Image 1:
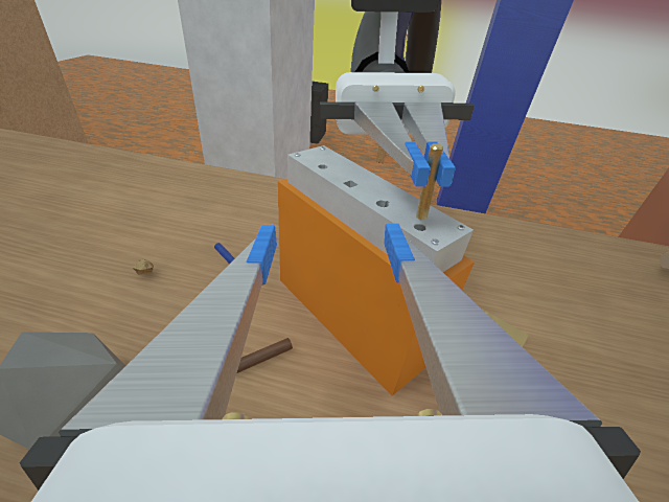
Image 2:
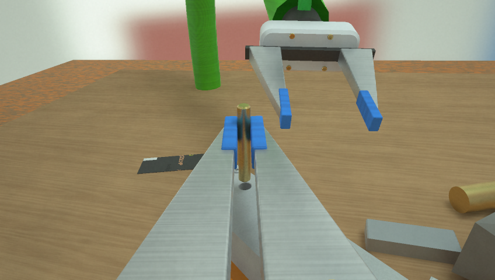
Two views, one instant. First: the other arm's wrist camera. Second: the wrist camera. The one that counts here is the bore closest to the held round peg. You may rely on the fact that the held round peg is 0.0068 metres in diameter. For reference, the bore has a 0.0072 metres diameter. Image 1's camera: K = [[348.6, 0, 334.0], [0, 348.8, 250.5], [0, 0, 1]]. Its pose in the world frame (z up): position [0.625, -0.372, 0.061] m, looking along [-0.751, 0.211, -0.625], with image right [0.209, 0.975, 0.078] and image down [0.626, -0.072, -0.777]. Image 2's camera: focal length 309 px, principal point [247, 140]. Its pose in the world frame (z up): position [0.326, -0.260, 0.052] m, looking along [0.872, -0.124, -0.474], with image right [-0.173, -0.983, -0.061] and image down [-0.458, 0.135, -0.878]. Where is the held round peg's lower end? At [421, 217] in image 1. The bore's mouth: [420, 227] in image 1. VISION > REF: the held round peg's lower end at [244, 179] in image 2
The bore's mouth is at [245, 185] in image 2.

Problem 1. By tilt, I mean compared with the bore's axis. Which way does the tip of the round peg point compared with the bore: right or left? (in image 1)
Right
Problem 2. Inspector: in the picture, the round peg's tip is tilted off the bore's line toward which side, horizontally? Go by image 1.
Right
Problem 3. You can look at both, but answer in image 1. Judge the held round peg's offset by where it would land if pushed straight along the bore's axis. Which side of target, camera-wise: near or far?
Far.
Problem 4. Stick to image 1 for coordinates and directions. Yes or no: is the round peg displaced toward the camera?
No
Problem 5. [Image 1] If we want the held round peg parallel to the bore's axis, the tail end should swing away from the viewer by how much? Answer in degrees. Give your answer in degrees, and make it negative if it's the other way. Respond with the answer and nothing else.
2
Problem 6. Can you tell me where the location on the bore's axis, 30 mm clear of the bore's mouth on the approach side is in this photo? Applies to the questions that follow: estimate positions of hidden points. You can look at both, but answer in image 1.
[432, 182]
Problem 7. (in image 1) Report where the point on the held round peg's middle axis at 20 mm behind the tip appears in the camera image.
[427, 188]
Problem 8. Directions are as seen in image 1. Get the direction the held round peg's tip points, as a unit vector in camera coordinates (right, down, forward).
[-0.02, 0.77, 0.63]
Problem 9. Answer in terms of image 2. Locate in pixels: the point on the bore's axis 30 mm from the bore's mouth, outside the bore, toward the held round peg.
[241, 140]
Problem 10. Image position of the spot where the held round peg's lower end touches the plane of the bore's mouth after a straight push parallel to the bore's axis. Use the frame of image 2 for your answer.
[245, 187]
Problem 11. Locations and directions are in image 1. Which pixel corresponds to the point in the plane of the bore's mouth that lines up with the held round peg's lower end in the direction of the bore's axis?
[419, 225]
